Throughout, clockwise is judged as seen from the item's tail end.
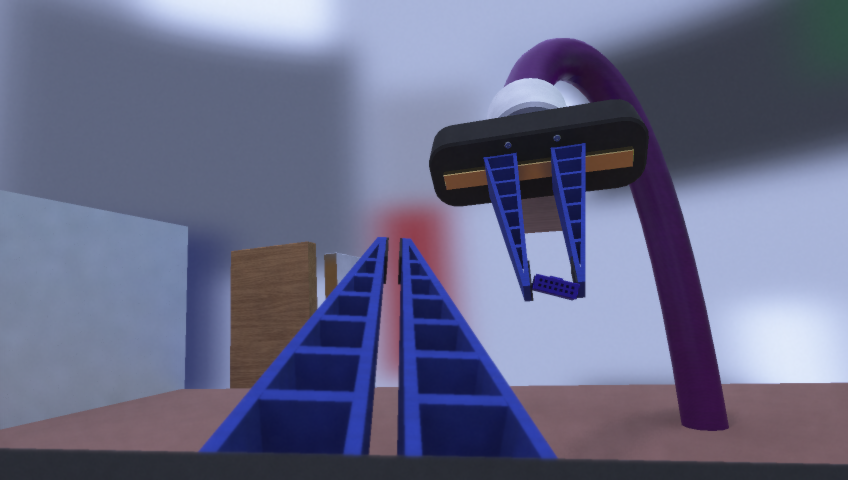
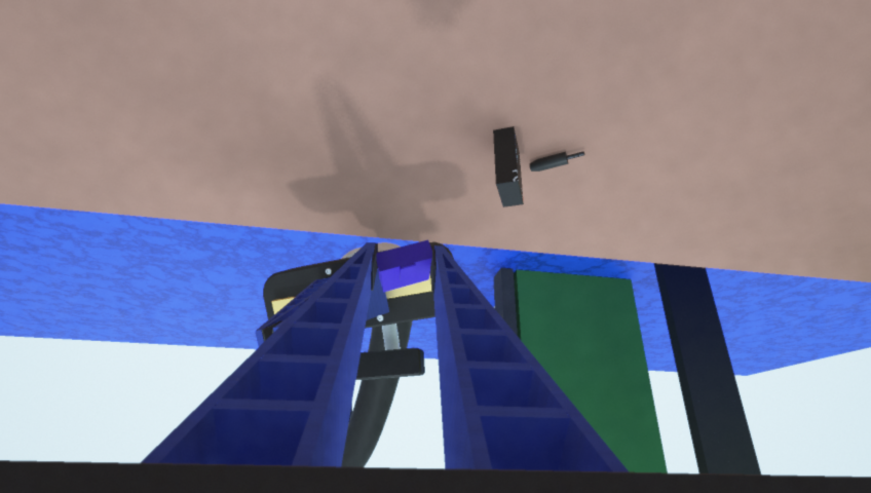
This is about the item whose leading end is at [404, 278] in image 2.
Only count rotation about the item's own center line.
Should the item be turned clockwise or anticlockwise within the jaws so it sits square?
Clockwise
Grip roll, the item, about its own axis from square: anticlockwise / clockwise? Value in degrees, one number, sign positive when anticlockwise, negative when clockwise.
+19
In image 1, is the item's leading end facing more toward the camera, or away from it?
Toward
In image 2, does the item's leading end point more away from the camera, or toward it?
Away
